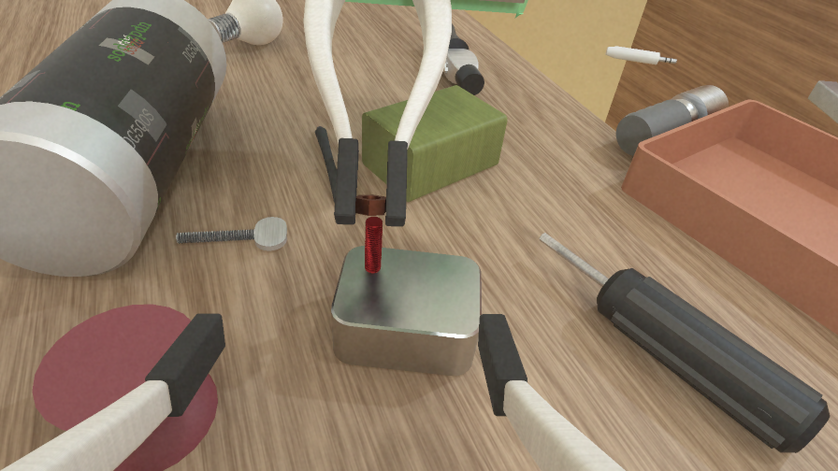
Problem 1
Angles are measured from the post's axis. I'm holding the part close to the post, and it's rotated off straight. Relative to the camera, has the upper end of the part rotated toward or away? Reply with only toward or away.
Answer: away

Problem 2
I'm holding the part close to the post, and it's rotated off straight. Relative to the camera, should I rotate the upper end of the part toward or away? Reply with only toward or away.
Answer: toward

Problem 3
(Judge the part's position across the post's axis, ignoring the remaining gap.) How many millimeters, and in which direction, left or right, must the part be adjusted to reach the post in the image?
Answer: 1.2 mm, right

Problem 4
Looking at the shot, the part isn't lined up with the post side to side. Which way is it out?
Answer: Left

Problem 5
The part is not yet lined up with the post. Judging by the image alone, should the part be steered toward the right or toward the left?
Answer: Toward the right
